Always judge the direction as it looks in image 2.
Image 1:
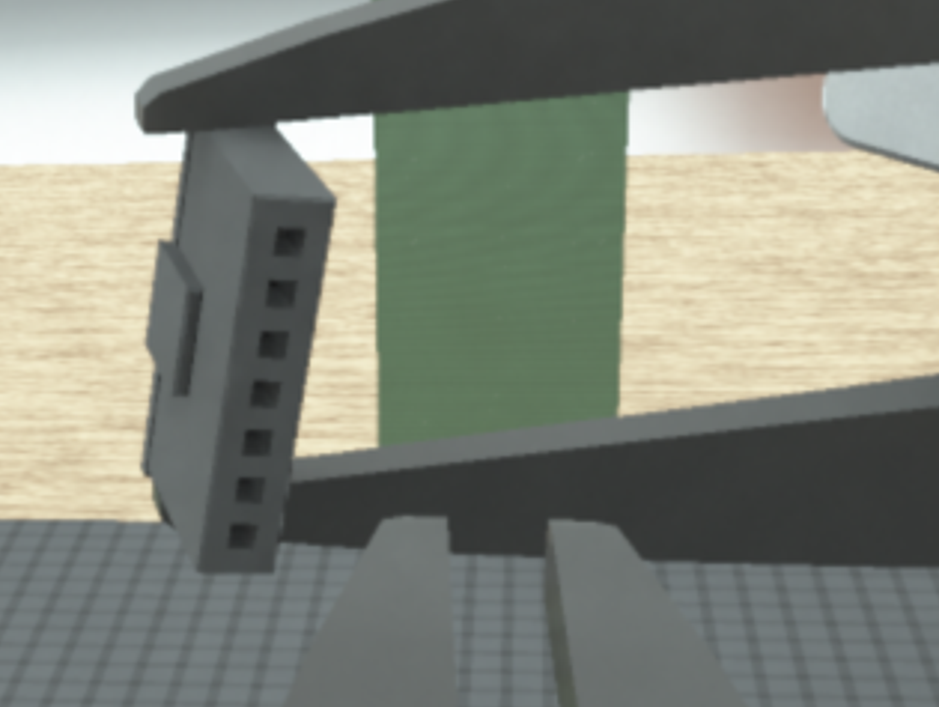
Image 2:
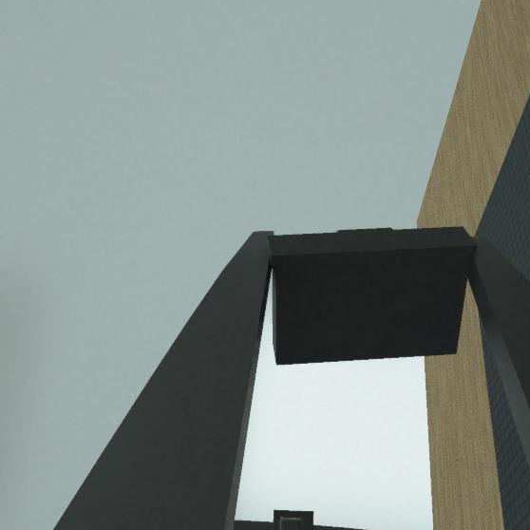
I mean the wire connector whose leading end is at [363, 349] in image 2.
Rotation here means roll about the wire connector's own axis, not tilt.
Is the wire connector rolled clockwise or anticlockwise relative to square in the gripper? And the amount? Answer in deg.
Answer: anticlockwise, 10°
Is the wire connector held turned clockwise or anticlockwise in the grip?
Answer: anticlockwise
